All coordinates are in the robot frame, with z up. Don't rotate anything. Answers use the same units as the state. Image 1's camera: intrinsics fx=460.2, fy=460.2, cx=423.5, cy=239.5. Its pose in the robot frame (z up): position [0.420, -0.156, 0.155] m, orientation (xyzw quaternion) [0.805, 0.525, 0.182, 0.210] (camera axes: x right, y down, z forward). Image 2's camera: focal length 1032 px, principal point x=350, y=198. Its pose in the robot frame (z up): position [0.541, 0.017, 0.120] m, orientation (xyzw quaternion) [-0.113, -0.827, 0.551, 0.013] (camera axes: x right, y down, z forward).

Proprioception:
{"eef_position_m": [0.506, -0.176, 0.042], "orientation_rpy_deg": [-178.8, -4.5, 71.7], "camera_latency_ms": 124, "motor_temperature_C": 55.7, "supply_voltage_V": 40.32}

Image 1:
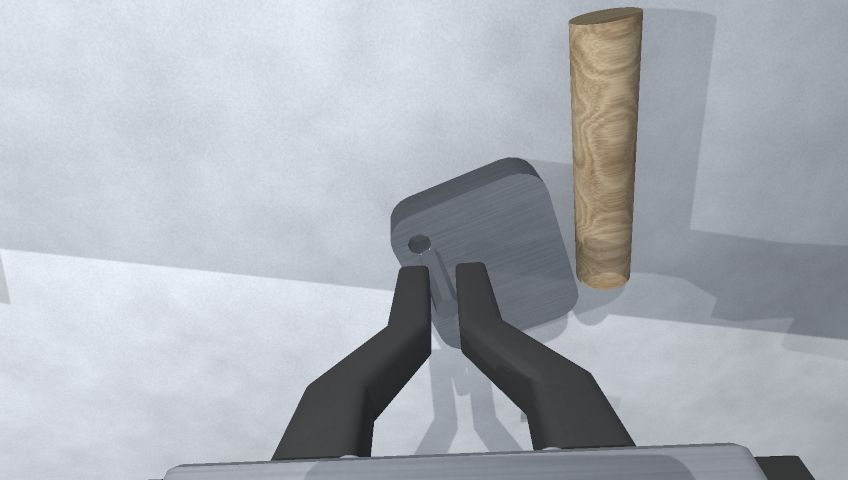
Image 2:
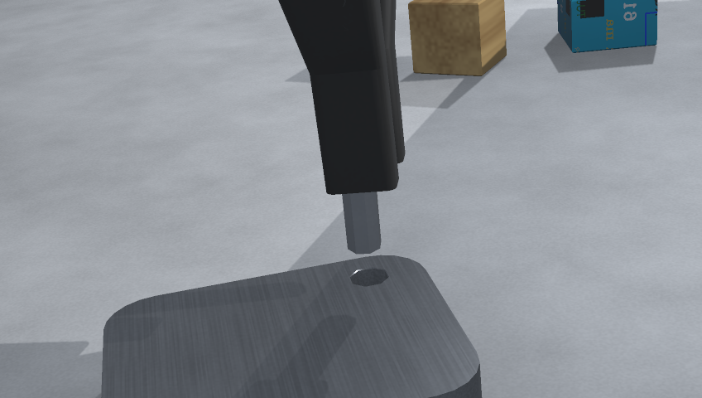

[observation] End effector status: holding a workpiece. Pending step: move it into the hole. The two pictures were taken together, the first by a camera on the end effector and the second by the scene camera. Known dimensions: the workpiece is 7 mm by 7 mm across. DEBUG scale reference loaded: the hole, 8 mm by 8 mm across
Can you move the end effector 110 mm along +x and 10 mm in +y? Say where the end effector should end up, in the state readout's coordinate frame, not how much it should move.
[0.616, -0.166, 0.042]

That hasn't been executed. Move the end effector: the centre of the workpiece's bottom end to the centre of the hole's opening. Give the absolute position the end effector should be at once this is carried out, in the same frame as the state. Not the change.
[0.505, -0.179, 0.033]
